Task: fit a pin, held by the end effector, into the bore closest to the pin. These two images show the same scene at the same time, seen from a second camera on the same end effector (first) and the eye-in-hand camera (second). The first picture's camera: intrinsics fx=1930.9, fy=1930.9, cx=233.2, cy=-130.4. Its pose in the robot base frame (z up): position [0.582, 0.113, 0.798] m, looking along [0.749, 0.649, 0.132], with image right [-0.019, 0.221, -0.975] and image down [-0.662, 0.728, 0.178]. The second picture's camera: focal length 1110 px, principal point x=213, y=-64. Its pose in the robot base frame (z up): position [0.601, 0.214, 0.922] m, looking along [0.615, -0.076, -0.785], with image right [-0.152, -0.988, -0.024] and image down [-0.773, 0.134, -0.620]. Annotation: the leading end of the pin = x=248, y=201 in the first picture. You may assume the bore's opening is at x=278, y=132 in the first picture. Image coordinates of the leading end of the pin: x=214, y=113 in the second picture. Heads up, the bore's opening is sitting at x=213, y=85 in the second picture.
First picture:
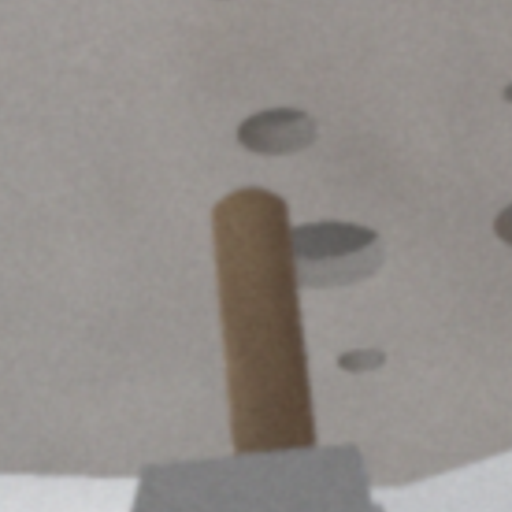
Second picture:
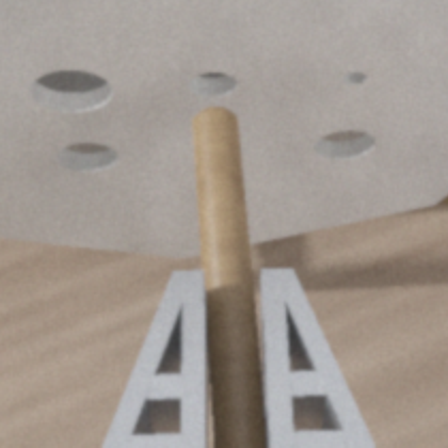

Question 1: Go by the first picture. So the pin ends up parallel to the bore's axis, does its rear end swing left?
Yes
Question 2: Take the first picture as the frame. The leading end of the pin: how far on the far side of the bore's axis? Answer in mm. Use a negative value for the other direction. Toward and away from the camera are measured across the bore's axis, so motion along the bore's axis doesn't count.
0.4
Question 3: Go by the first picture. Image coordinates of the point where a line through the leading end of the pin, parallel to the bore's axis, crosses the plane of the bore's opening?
x=244, y=138
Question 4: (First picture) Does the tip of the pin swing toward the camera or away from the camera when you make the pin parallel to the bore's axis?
Toward
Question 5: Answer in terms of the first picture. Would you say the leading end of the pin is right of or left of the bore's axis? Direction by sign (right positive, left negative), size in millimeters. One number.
-2.2
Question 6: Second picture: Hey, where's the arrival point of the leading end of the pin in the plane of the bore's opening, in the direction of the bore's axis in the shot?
x=212, y=74
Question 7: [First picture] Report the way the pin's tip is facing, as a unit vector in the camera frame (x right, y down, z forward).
[-0.08, -0.71, 0.70]
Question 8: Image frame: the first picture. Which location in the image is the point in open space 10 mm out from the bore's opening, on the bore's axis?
x=288, y=268
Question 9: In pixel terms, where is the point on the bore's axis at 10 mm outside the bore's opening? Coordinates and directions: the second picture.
x=217, y=166
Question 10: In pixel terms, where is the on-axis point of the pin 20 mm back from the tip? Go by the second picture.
x=229, y=299
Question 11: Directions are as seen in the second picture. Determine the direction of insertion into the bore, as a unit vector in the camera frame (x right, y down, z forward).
[-0.04, -0.78, 0.62]
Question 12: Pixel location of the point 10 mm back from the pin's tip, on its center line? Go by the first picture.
x=263, y=341
